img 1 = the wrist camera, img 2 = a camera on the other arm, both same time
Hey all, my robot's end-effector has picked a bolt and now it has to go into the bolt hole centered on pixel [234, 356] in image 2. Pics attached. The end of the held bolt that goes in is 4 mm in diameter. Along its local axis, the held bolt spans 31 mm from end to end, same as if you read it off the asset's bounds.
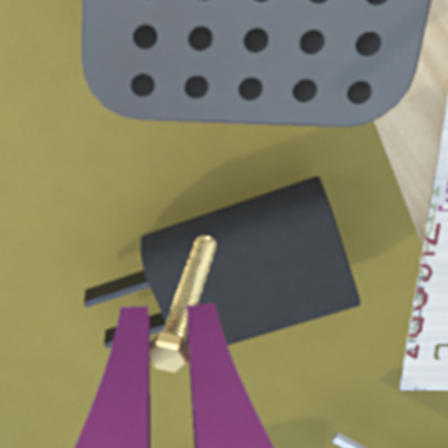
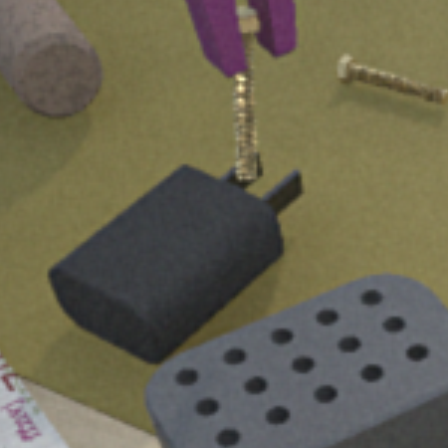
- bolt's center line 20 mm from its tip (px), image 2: [243, 73]
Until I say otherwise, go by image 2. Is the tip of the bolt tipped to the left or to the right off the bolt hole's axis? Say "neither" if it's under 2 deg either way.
left
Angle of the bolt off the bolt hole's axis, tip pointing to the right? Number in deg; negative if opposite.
-11
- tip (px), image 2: [246, 176]
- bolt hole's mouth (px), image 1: [304, 90]
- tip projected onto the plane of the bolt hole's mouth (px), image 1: [200, 196]
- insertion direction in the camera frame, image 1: [0.06, -0.52, 0.85]
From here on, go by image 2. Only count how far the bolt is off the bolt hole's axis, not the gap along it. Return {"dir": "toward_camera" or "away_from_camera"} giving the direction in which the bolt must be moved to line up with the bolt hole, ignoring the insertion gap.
{"dir": "toward_camera"}
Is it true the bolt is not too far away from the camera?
No
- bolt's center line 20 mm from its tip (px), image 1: [181, 314]
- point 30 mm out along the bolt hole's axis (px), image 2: [202, 236]
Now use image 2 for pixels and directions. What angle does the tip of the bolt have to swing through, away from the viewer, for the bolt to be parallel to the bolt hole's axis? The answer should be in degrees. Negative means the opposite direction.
14
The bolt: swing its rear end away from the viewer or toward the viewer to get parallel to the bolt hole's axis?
toward
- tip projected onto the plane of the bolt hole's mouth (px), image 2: [264, 257]
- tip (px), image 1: [205, 243]
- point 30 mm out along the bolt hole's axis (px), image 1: [332, 152]
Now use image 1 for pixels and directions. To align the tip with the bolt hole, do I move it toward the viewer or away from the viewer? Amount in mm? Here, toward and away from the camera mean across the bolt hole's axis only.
15.9 mm toward
